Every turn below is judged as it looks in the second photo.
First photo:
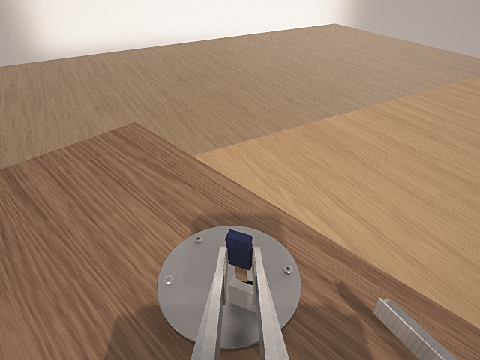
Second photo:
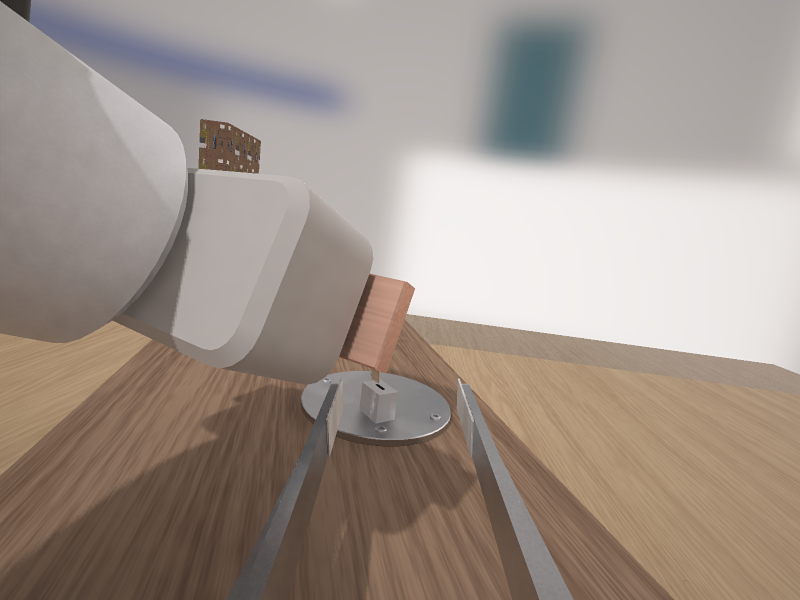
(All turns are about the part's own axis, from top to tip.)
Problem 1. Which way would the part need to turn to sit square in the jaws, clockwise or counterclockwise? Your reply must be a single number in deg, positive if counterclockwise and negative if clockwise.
22
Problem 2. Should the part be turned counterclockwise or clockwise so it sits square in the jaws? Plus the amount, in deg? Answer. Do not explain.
22° counterclockwise
